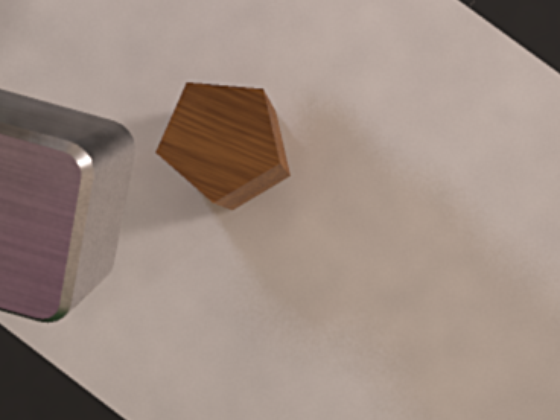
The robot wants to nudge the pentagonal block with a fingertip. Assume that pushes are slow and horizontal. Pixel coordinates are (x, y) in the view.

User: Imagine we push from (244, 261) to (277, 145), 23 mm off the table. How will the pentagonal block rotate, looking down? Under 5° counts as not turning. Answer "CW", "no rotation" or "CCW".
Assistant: CCW
